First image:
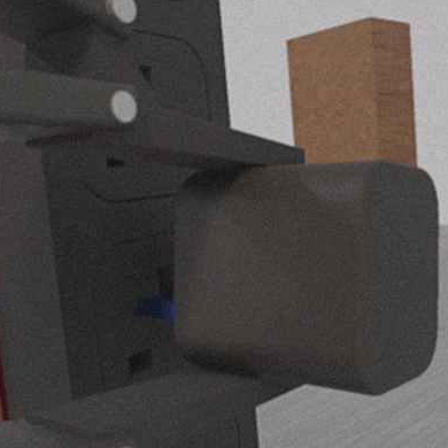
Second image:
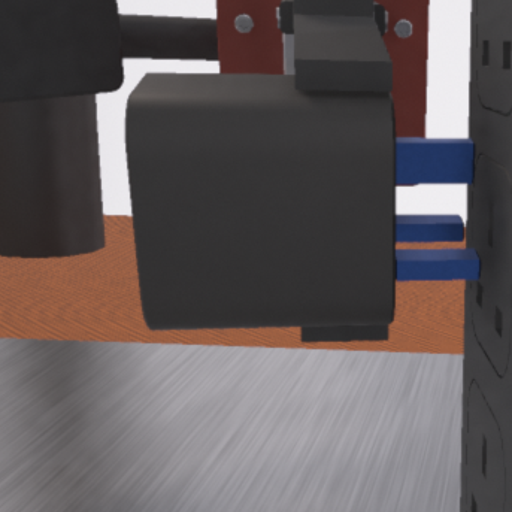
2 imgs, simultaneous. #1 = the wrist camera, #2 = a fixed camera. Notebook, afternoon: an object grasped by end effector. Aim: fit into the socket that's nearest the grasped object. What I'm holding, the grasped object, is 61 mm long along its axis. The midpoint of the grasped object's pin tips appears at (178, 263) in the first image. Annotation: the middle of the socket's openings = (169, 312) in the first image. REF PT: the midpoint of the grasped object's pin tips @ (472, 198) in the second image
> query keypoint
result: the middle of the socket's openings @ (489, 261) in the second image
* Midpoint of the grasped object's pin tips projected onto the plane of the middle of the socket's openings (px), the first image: (167, 262)
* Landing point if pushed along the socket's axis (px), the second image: (492, 198)
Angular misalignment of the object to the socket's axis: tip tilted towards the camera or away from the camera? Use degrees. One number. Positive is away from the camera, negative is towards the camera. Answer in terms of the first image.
0.6
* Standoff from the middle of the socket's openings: 4.0 mm
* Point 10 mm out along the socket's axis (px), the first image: (198, 315)
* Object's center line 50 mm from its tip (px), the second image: (208, 199)
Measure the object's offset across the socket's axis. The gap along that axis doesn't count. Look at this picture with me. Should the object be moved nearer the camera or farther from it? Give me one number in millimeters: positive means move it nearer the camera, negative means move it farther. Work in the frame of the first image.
-2.2 mm
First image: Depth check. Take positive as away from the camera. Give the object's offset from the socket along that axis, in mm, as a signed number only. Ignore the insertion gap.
-2.2
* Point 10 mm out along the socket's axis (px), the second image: (440, 261)
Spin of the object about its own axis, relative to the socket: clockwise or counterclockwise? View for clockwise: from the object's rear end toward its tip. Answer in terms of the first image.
Clockwise
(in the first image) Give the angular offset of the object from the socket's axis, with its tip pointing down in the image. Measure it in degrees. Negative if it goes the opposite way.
-0.6
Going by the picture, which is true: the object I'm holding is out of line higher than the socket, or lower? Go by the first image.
higher
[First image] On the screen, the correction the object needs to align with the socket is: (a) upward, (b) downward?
(b) downward
